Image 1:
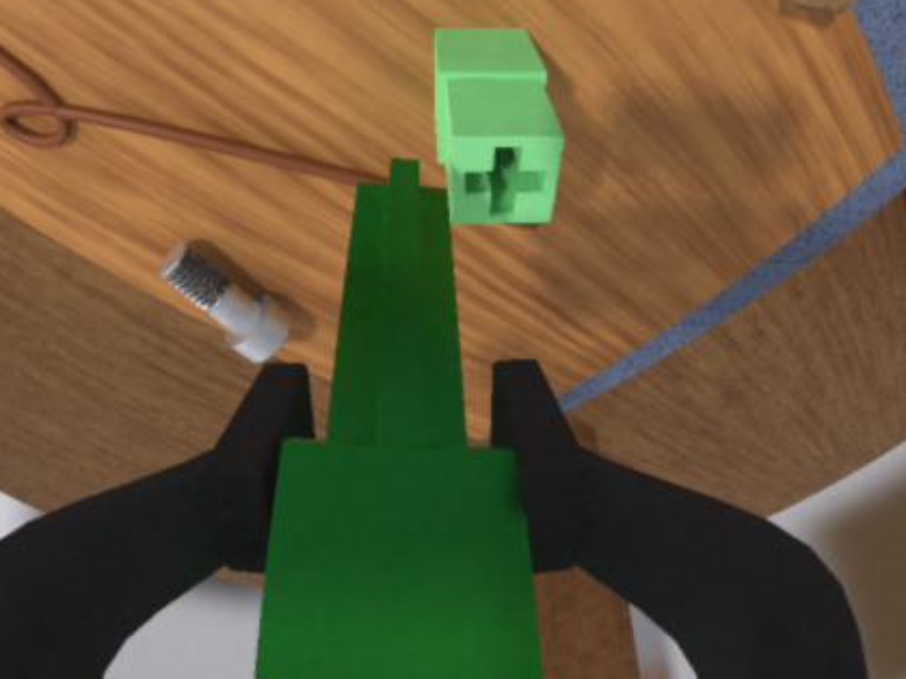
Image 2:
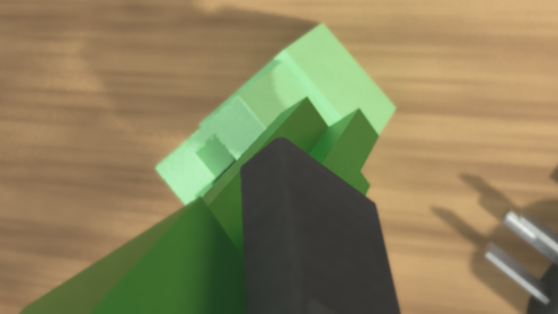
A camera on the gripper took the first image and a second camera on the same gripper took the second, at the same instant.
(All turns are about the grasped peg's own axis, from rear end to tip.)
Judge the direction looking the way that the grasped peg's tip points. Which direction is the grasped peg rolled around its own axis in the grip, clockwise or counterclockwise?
Clockwise
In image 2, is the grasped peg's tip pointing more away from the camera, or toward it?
Away
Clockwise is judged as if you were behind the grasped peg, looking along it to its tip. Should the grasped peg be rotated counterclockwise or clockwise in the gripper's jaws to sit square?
Counterclockwise
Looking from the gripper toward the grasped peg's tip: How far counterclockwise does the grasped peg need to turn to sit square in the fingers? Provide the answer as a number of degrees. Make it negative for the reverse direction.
+6
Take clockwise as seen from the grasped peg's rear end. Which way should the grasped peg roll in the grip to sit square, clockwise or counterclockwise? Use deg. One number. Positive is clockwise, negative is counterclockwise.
-6
